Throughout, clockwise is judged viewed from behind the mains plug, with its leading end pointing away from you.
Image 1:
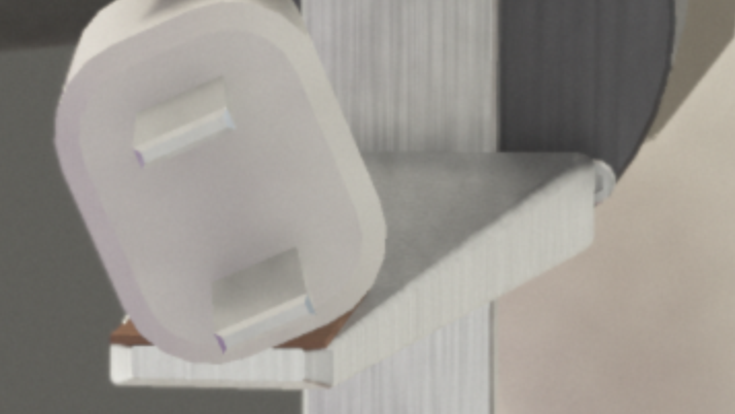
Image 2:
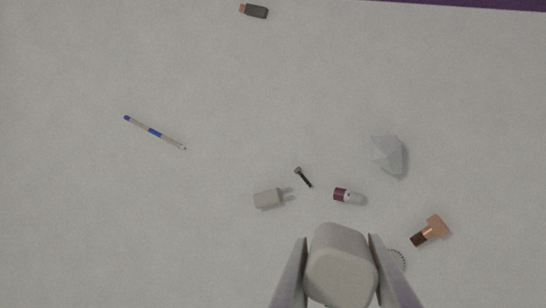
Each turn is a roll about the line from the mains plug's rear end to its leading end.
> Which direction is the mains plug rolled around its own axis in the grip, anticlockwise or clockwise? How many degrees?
clockwise, 23°

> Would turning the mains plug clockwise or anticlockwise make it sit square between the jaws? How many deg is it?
anticlockwise, 23°
